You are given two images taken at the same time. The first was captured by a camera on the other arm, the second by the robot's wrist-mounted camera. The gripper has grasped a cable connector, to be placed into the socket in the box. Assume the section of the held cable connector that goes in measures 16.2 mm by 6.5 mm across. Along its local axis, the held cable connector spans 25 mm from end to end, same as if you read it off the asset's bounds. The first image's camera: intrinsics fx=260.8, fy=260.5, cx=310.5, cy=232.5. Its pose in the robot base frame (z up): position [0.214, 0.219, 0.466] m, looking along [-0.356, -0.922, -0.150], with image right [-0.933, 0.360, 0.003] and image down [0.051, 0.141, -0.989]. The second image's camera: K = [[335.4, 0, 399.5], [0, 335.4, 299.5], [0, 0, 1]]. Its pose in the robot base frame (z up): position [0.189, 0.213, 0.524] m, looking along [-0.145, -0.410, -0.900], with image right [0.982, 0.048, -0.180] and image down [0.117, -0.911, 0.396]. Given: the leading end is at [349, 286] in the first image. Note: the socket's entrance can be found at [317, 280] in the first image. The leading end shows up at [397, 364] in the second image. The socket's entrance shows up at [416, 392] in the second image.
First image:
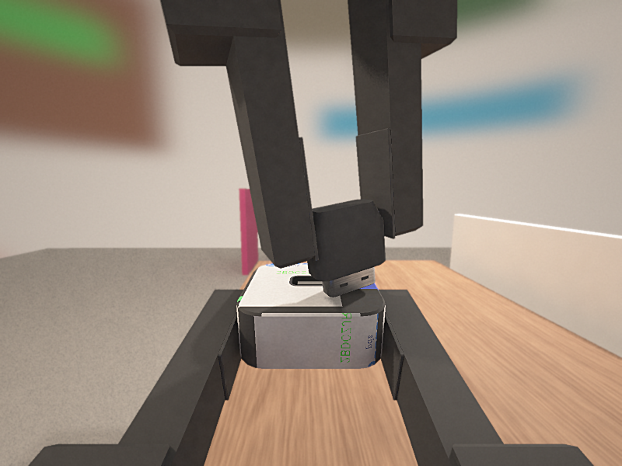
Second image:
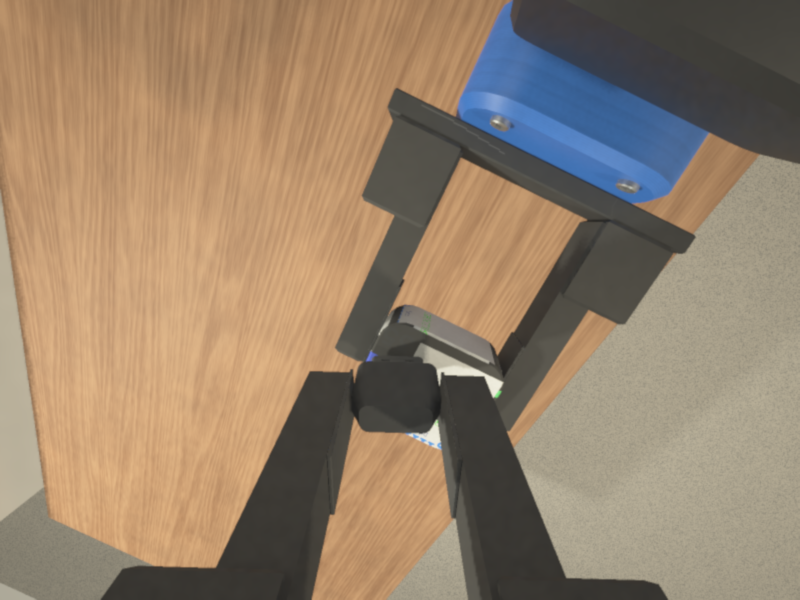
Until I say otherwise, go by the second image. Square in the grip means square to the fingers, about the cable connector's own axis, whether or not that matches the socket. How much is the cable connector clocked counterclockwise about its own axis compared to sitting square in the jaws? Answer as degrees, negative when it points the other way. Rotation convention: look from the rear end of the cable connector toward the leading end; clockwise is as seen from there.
0.0
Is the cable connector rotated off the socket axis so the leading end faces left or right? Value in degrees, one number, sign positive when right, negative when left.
-7.7
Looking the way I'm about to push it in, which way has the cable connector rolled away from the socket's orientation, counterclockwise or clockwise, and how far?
Counterclockwise, 22.8°.
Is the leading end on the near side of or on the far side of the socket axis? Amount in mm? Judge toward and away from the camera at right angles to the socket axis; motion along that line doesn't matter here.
9.1 mm to the near side
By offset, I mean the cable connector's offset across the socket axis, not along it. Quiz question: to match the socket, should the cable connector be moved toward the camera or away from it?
Away from it
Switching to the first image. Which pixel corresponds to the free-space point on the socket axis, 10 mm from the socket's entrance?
[317, 251]
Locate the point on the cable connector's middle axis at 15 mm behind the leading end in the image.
[344, 239]
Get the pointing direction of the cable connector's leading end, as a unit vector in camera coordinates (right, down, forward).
[0.13, 0.95, 0.27]
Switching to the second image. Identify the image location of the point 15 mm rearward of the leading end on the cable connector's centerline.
[396, 394]
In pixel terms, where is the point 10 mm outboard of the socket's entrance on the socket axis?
[413, 412]
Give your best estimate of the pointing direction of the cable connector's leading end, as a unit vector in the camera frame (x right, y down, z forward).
[0.01, -0.35, 0.94]
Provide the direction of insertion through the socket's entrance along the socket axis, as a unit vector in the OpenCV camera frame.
[0.14, -0.32, 0.94]
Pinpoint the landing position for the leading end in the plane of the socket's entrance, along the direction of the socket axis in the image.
[397, 362]
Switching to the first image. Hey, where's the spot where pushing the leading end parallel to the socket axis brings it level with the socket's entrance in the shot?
[349, 290]
